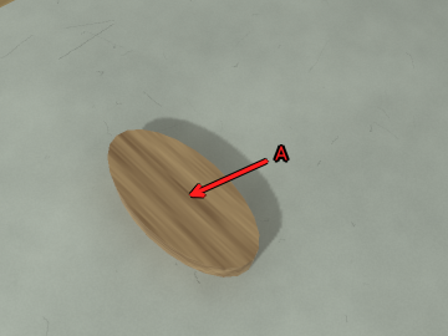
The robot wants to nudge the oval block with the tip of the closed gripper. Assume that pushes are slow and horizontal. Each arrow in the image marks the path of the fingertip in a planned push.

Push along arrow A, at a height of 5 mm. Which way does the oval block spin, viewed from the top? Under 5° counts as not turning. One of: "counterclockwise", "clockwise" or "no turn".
no turn
